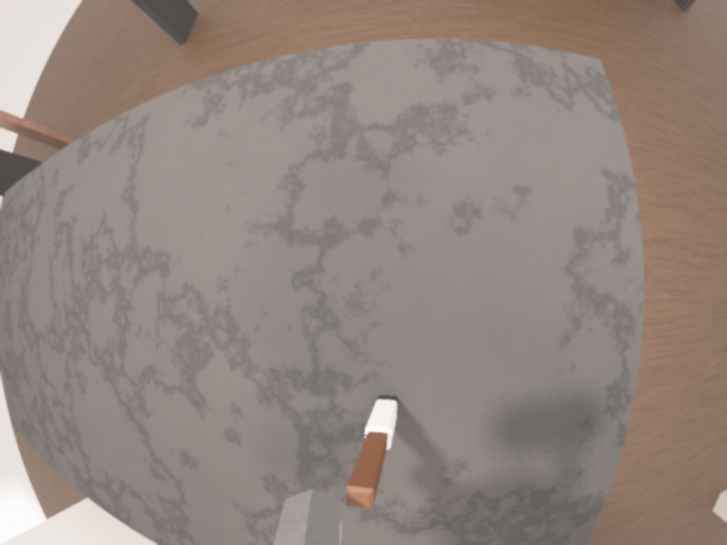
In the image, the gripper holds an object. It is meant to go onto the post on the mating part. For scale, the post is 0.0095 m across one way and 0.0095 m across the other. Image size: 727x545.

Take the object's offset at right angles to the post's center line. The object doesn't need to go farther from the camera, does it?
No, it doesn't.
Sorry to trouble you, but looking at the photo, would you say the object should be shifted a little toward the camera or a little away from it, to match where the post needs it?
toward
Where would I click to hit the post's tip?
(359, 499)
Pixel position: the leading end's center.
(313, 510)
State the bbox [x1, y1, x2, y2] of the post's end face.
[347, 489, 370, 509]
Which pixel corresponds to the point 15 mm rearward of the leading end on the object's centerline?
(309, 541)
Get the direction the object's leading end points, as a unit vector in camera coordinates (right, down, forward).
[-0.06, 0.01, 1.00]
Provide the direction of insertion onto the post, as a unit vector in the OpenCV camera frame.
[0.17, 0.02, 0.99]
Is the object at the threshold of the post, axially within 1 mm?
No
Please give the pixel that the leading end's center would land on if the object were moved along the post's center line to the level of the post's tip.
(321, 496)
